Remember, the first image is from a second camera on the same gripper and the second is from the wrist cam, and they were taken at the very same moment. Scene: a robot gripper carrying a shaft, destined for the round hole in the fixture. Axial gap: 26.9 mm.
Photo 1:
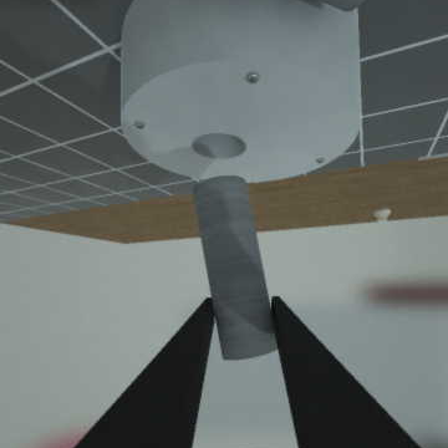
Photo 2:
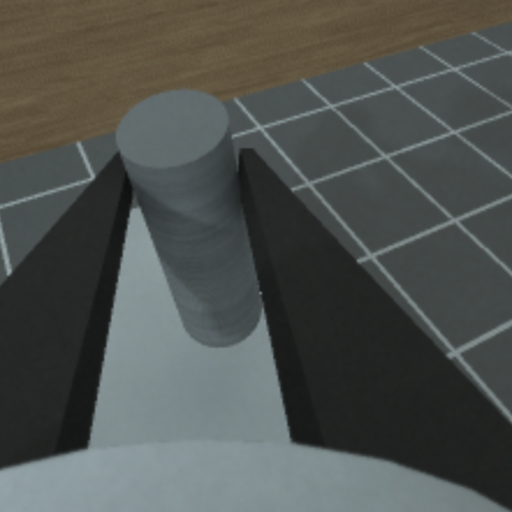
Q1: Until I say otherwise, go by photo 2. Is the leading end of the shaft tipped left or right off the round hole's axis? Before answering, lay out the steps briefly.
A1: Leading end at (220, 307)
50 mm back along its center line: (192, 202)
If it were straight, that would be at (226, 193)
The difference has a component of 33.2 px left
At about 3.99 px/mm, that's 33.2 / 3.99 = 8.3 mm
Its rear end leans asin(8.3 / 50) = 10° that way, so its leading end points right
Answer: Right

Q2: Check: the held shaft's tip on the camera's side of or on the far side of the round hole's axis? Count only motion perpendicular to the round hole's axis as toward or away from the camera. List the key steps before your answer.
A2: Photo 2: leading end at (220, 307), round hole at (219, 309)
Photo 1: leading end at (219, 187), round hole at (219, 147)
Let g be the gap along the axis, d the offset away from photo 2's camera, and s the offset to the right in photo 2
s ≈ 0.5 mm
In photo 2 it looks 0.4 mm out along the axis: 0.54 g + 0.84 d = 0.4
In photo 1 it looks 17.0 mm out along the axis: 0.9 g + 0.43 d - 0.01 s = 17.0
Solving: g = 26.9 mm, d = -16.8 mm
Answer: Camera's side

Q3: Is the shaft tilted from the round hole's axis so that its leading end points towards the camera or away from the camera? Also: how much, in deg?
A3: Away, 3°
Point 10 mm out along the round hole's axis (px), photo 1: (219, 166)
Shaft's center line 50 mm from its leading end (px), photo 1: (239, 294)
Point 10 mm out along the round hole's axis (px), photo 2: (219, 292)
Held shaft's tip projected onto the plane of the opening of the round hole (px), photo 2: (218, 353)
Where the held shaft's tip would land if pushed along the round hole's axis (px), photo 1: (218, 130)
